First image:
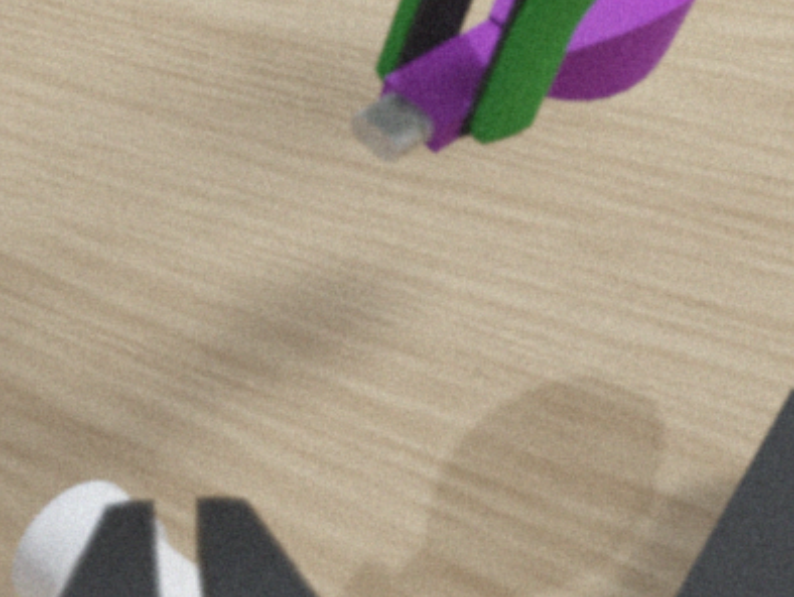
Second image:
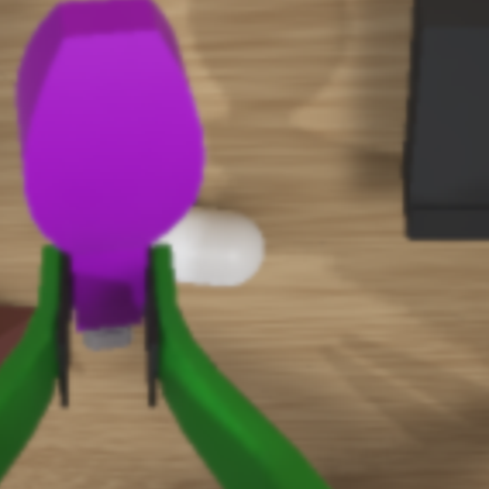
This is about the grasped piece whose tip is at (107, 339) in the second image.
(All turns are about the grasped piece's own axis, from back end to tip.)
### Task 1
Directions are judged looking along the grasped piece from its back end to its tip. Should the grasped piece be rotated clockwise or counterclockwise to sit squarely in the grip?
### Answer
clockwise
